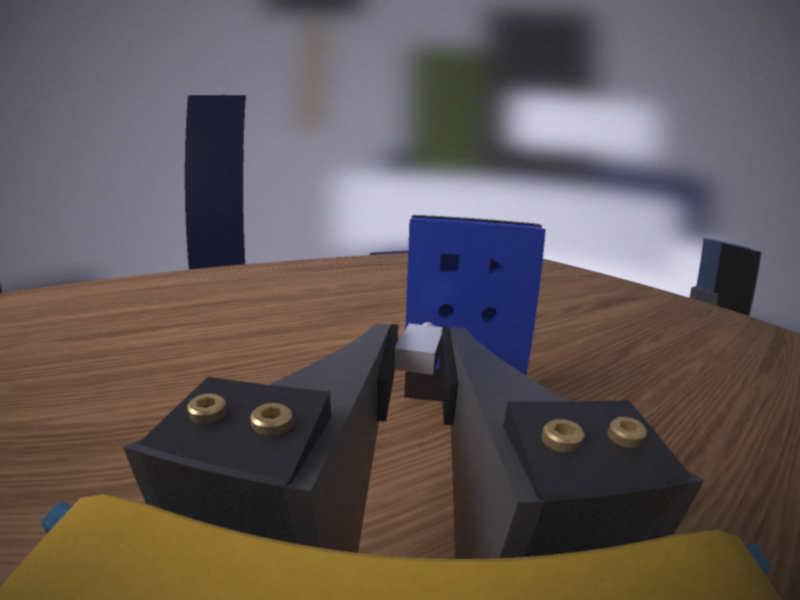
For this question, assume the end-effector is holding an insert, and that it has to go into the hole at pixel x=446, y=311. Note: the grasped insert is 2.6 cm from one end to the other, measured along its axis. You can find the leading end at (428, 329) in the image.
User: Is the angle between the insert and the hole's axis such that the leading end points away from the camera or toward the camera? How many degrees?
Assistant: 1° toward
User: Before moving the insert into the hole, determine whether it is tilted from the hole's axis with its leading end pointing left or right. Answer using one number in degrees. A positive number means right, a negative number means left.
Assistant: 3
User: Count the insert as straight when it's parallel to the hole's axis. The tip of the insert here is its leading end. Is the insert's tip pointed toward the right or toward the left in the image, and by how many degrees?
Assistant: Toward the right, 3°
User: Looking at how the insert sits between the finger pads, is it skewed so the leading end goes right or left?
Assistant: right
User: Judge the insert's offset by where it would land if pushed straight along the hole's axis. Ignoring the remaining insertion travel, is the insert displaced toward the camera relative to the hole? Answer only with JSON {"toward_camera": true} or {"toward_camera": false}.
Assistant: {"toward_camera": false}
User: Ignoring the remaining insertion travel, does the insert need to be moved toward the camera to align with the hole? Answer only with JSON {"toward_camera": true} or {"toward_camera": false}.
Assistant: {"toward_camera": true}
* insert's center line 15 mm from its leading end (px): (420, 346)
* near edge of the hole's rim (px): (447, 304)
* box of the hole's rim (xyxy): [438, 304, 454, 319]
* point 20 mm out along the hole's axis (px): (442, 330)
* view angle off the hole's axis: 17°
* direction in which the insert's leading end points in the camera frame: [0.22, -0.26, 0.94]
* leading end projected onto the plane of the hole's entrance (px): (431, 319)
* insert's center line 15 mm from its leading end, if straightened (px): (423, 346)
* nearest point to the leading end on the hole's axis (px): (444, 321)
